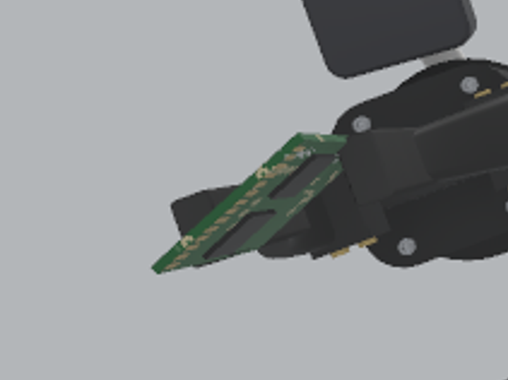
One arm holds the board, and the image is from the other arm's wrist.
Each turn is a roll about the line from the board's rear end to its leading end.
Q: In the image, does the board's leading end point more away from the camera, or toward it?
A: toward

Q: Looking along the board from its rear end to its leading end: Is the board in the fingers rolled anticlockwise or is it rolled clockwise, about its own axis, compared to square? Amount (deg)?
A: clockwise, 24°

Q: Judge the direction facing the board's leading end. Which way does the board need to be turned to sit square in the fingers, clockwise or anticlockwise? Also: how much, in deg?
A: clockwise, 24°
